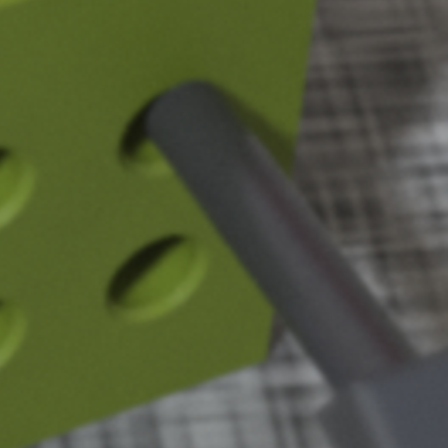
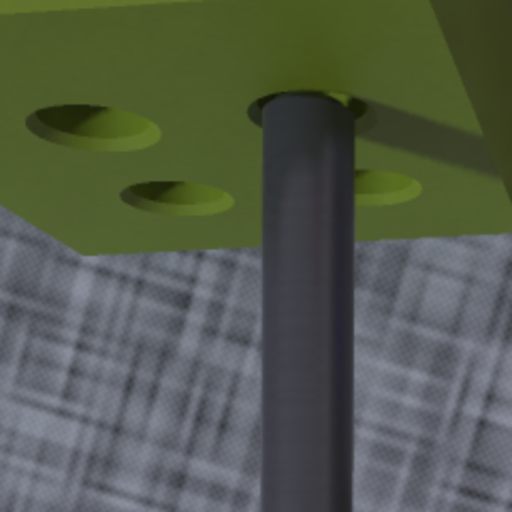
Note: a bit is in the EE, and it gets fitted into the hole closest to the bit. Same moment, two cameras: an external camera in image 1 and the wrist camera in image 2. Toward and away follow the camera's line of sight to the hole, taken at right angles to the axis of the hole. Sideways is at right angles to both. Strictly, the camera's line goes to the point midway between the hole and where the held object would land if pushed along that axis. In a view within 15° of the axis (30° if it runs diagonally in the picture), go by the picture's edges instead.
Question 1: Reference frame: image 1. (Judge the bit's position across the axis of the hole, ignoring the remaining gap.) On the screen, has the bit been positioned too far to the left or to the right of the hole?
It has been positioned too far to the right.
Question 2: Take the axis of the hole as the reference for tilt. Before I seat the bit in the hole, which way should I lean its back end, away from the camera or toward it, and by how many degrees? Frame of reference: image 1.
Away from the camera, by 3 degrees.
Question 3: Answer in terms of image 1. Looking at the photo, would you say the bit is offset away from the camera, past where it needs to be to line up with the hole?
No
